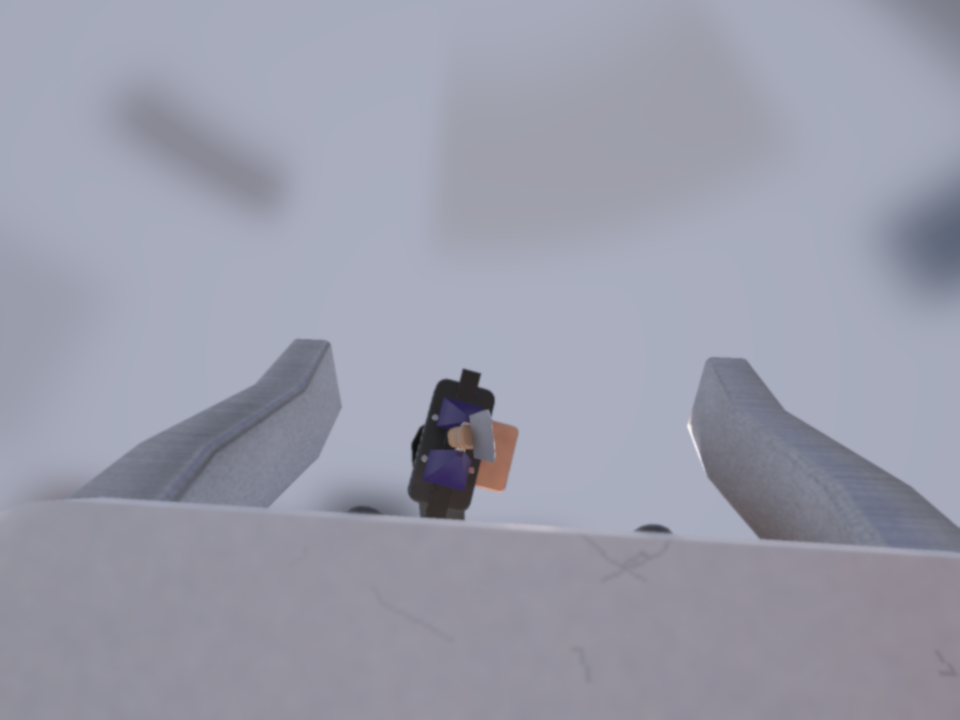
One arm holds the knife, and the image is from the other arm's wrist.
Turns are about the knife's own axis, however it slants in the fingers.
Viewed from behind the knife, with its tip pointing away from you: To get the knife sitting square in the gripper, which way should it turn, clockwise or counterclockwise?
counterclockwise
